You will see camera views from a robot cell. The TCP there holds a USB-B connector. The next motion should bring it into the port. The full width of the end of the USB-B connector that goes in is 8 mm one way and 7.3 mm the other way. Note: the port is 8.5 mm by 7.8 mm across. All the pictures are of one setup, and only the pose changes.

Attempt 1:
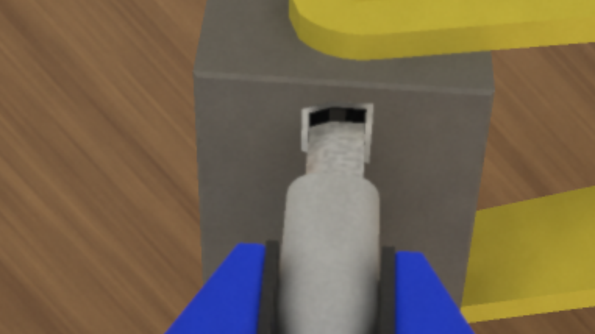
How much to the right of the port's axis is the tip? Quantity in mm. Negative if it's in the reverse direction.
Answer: 0

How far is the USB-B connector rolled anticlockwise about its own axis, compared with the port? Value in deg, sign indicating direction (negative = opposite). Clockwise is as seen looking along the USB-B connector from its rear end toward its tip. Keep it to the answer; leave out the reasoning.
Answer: 0

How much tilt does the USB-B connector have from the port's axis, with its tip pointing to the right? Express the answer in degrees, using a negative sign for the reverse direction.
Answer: 0

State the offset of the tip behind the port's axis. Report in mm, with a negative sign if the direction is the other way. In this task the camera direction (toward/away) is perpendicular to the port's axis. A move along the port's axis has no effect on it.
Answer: 0
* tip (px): (335, 144)
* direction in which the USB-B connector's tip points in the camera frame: [-0.03, -0.69, 0.72]

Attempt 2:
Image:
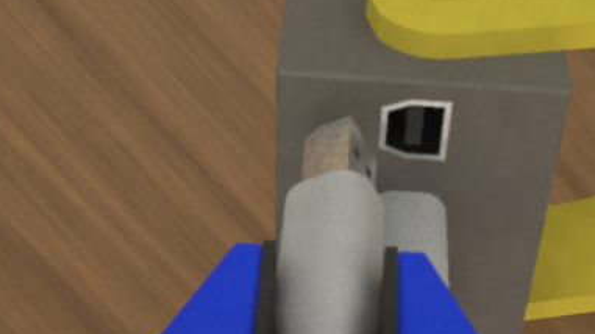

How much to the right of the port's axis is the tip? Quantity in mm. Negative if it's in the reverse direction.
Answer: -10

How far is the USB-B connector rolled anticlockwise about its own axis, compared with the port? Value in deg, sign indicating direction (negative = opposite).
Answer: 29

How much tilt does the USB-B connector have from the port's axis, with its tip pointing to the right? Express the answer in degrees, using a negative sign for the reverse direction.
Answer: 0

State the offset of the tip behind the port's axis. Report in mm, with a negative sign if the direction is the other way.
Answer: -1
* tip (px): (339, 144)
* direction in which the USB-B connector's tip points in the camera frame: [-0.01, -0.69, 0.72]

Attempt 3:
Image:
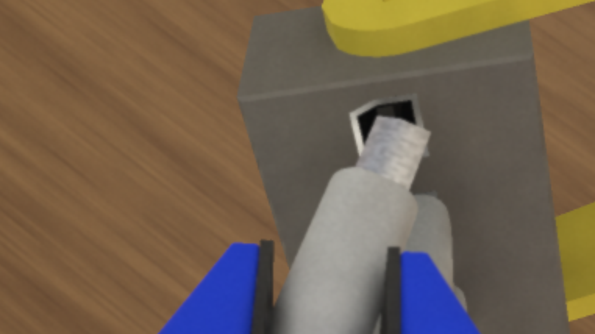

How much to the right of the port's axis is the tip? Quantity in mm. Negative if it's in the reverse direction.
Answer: 1

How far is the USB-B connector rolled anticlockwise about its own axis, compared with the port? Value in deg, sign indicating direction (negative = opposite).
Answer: -30

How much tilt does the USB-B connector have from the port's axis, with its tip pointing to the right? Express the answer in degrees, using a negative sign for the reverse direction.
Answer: 14

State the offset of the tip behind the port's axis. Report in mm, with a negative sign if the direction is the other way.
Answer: -1
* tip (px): (397, 139)
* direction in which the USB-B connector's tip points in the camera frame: [0.24, -0.71, 0.66]

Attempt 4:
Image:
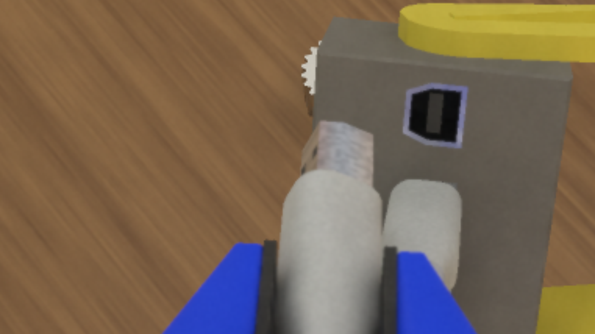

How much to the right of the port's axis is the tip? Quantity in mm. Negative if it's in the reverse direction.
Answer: -13

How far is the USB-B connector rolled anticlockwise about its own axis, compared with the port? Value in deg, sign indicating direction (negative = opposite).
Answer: -24

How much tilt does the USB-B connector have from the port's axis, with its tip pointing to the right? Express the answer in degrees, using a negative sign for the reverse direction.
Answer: -8

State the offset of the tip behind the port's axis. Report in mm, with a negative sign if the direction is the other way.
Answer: -2
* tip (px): (335, 144)
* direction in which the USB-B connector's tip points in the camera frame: [-0.03, -0.69, 0.72]

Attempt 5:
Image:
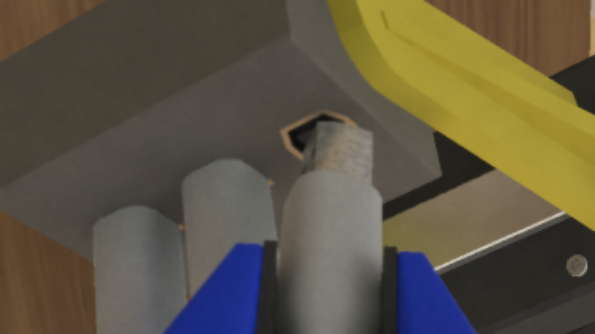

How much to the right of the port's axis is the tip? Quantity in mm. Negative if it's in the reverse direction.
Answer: 2

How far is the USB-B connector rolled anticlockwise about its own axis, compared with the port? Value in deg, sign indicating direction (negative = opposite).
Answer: 35

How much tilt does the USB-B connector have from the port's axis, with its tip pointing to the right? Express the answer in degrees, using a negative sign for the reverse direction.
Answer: 8

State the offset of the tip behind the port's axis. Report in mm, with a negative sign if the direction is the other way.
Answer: -2
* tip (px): (336, 144)
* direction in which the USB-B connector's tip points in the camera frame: [-0.03, -0.69, 0.72]
